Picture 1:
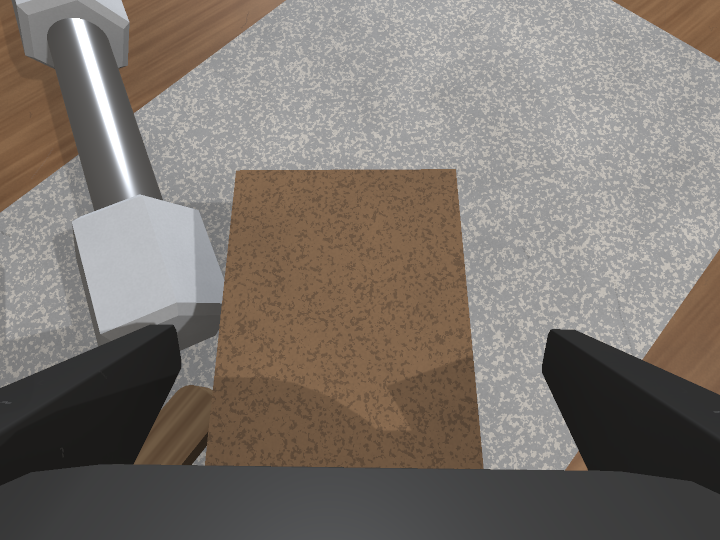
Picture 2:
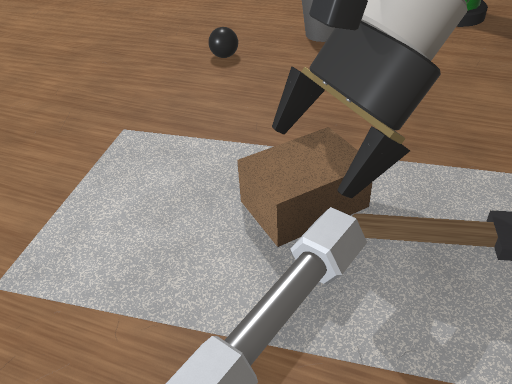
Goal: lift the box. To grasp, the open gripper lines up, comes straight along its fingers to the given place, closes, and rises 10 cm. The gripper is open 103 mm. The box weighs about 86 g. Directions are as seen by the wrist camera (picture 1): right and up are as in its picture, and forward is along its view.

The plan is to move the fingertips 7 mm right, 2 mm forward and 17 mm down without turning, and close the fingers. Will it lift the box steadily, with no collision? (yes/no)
yes
